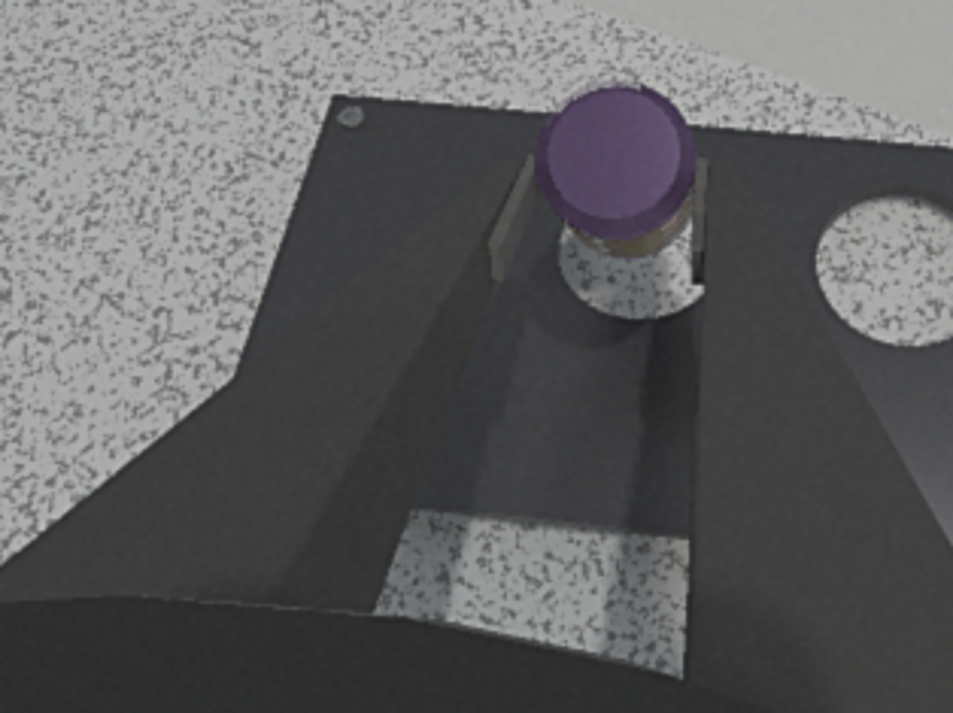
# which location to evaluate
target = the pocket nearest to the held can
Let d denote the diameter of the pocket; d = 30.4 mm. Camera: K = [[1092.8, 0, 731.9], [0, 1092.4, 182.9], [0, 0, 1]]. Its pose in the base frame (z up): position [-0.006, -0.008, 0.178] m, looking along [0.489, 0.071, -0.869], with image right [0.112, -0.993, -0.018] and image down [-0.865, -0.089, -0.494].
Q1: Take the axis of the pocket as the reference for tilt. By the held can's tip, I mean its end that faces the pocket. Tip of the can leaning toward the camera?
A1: No
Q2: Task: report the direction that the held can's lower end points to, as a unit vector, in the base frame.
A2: [0.30, 0.07, -0.95]
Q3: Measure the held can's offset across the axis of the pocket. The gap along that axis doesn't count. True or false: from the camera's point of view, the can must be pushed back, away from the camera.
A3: True
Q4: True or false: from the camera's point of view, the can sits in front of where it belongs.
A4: True
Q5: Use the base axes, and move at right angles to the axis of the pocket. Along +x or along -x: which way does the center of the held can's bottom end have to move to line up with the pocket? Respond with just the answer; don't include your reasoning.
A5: +x
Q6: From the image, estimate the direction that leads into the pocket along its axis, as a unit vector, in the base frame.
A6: [0.00, 0.00, -1.00]
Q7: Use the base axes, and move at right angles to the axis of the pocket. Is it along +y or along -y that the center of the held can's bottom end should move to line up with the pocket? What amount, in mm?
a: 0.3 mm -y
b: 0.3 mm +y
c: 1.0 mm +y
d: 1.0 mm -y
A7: c
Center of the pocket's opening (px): (642, 237)
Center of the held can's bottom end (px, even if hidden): (629, 192)
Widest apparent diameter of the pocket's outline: 174 px
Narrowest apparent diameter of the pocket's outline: 154 px
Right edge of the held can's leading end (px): (684, 181)
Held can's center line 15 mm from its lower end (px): (621, 172)
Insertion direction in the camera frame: [0.02, 0.49, 0.87]
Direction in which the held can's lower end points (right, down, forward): [-0.02, 0.20, 0.98]
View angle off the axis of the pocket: 27.3°
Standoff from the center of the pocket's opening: 25.1 mm
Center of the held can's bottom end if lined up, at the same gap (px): (628, 164)
